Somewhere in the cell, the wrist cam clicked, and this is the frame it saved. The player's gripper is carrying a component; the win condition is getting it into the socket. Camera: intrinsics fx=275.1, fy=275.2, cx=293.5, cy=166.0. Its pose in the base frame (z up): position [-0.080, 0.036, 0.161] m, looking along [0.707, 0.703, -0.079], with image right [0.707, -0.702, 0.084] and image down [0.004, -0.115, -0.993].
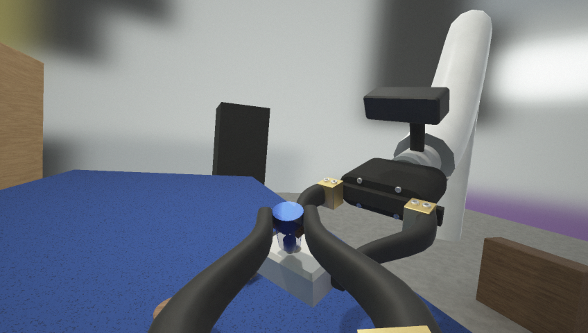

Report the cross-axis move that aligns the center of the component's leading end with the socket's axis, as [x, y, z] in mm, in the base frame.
[5.4, 2.6, 1.5]

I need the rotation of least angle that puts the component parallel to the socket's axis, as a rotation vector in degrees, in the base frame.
[-7, 8, -1]
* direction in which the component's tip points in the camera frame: [0.04, 0.88, 0.47]
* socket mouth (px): (294, 248)

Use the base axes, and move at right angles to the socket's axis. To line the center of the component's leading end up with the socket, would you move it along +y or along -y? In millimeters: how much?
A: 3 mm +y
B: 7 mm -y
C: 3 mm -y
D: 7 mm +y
A

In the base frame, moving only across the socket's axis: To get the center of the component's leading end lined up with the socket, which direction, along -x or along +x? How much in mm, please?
+x, 5 mm
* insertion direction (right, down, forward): [0.03, 0.95, 0.30]
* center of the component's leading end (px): (290, 250)
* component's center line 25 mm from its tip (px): (288, 214)
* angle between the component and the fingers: 80°

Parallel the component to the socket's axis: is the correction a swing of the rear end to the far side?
yes

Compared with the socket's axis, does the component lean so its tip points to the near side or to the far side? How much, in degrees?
far side, 10°

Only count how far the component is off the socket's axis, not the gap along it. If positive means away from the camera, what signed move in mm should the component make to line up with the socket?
+6 mm

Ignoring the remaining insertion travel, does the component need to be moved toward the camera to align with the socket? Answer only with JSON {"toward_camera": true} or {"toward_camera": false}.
{"toward_camera": false}
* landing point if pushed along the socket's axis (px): (290, 254)
